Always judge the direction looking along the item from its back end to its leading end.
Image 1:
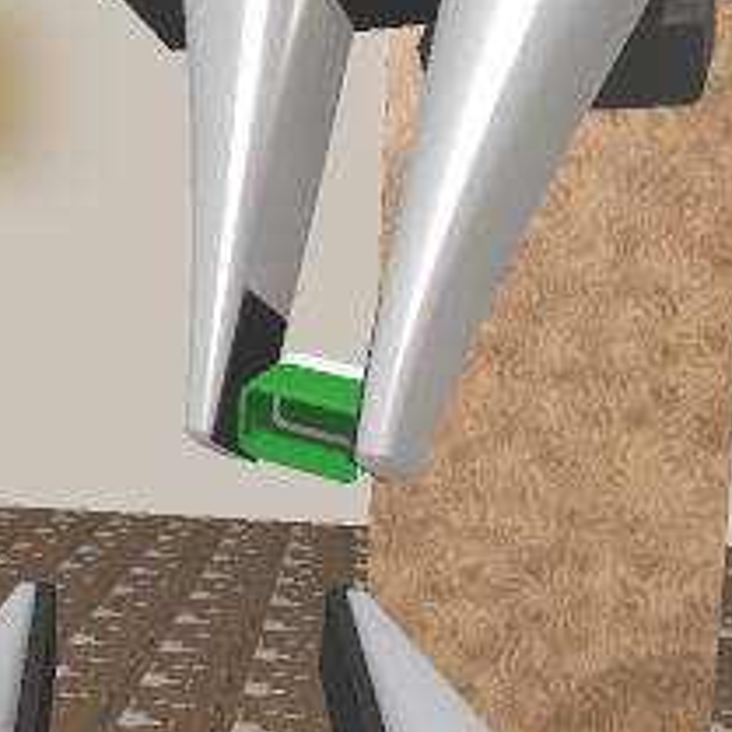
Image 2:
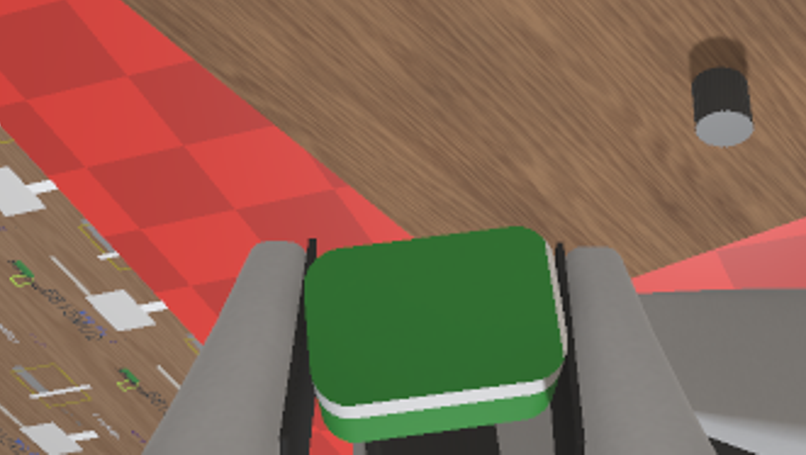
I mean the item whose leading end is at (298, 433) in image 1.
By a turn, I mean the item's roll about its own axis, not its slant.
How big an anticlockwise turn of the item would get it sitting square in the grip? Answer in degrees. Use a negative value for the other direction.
-8

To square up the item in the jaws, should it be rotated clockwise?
yes
